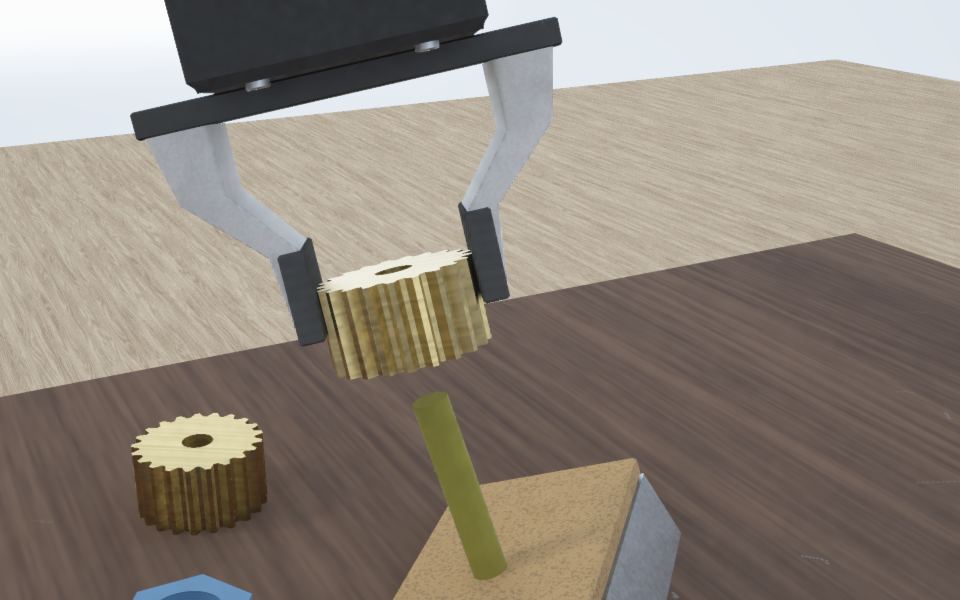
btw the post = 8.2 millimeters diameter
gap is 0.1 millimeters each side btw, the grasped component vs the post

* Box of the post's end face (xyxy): [412, 391, 447, 408]

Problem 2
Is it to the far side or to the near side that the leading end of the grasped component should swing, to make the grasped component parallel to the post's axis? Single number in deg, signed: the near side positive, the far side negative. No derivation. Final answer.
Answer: -3.6

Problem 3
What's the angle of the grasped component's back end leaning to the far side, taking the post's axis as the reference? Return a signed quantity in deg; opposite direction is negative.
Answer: 3.6
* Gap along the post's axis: 11.1 mm
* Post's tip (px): (429, 399)
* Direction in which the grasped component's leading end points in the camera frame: [0.22, 0.96, 0.18]

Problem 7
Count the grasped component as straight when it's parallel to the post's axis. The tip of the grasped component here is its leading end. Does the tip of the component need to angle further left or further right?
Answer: Further right

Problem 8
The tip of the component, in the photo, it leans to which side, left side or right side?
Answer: left
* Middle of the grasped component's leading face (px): (413, 353)

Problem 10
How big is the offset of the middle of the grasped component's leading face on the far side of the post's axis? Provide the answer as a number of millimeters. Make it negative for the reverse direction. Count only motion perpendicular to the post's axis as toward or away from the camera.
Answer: -0.1
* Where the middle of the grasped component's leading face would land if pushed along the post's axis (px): (429, 399)
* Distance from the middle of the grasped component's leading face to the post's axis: 0.1 mm
